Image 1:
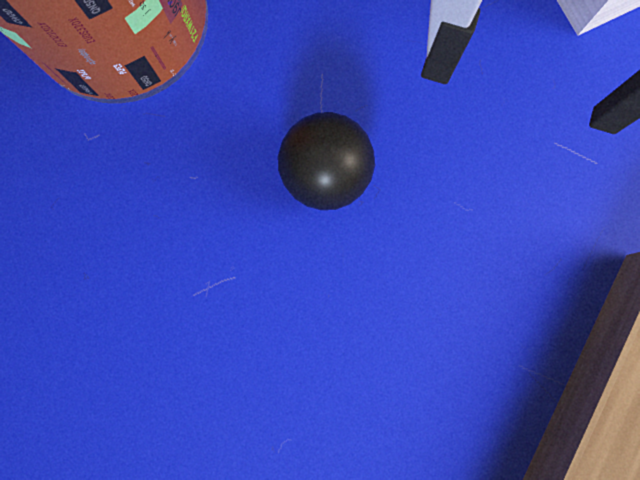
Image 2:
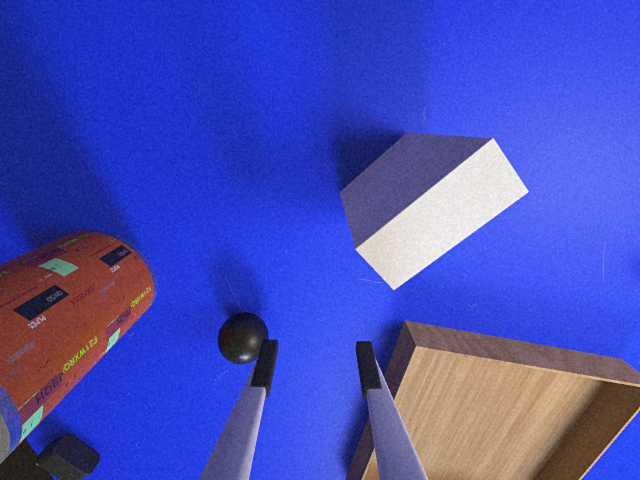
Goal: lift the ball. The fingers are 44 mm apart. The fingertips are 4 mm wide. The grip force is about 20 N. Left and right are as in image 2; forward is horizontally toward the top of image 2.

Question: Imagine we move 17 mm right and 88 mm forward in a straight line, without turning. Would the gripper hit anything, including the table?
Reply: Yes.
